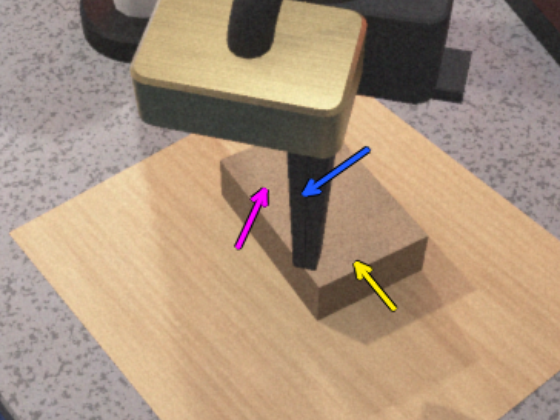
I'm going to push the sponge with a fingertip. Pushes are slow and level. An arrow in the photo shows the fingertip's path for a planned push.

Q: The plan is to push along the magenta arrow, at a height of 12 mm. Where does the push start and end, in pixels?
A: From [238, 246] to [264, 190]

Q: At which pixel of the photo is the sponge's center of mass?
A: [319, 214]

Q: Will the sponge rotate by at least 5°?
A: Yes
